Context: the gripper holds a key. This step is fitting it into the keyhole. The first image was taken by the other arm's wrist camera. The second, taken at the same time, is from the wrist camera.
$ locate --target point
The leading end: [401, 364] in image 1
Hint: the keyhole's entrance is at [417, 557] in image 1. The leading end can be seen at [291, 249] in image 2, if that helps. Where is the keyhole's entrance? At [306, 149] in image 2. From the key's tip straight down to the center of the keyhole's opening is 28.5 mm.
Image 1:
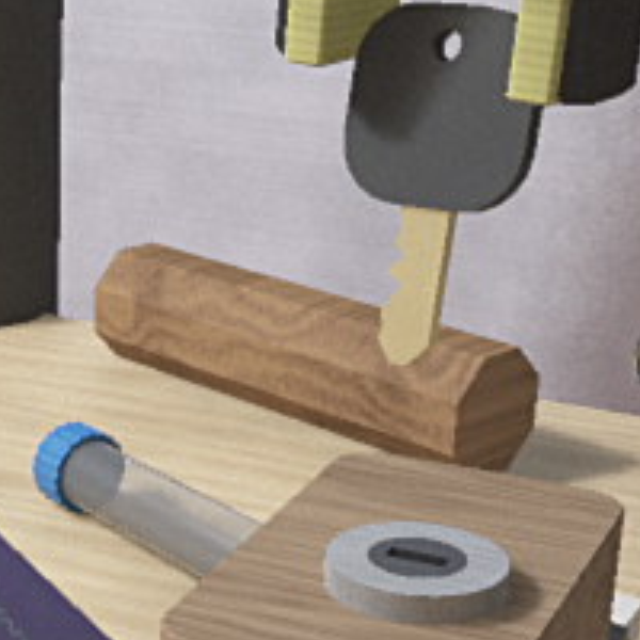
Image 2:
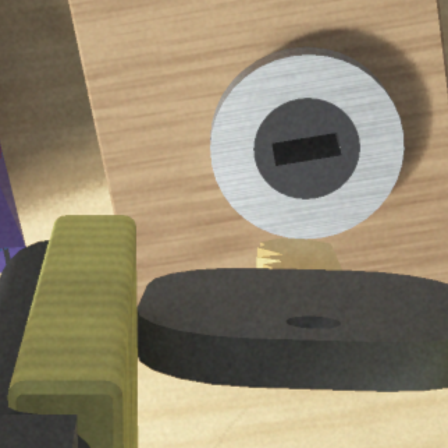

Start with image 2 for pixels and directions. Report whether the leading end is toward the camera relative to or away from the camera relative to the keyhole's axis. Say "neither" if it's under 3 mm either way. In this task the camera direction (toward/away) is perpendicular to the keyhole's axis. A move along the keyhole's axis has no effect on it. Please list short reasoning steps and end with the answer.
Image 2: leading end at [291, 249], keyhole at [306, 149]
Image 1: leading end at [401, 364], keyhole at [417, 557]
Let g be the gap along the axis, d the offset away from image 2's camera, and s the offset to the right in image 2
s ≈ -3.9 mm
In image 2 it looks 10.3 mm out along the axis: 0.31 g + 0.95 d + 0.04 s = 10.3
In image 1 it looks 25.9 mm out along the axis: 0.91 g - 0.39 d - 0.11 s = 25.9
Solving: g = 28.7 mm, d = 1.6 mm
So: neither
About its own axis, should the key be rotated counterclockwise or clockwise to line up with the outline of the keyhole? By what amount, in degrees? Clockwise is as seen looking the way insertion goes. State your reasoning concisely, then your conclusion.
Across its leading end, its midline runs from [280, 249] to [302, 249]
Matched to the keyhole, that would run from [280, 251] to [302, 247]
So it's rolled about 11° clockwise
So: 11° counterclockwise
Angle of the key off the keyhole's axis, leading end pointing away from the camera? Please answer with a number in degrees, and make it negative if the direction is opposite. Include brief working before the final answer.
If it were straight, the key would be seen about 23° from end-on
It's seen about 10° from end-on
Its back end leans 23 - 10 = 13° toward the camera, so its leading end points away from the camera
So: 13
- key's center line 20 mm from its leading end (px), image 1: [425, 215]
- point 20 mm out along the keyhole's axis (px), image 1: [427, 424]
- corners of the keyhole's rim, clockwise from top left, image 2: [271, 143], [338, 132], [341, 155], [275, 166]
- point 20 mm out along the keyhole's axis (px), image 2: [318, 202]
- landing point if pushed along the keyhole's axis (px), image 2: [279, 165]
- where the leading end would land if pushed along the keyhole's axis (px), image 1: [386, 556]
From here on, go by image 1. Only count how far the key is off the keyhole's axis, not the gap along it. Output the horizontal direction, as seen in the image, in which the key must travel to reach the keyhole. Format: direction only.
right
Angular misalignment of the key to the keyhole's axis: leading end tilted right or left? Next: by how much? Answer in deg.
5° left
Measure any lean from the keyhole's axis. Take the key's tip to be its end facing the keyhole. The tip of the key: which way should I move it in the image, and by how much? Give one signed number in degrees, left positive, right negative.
-5°
